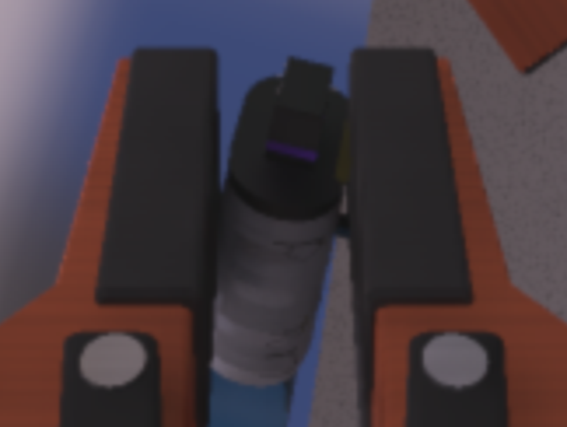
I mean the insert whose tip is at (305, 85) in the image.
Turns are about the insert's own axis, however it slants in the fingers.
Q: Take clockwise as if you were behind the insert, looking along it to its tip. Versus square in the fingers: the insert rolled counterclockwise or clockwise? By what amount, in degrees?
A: Counterclockwise, 9°
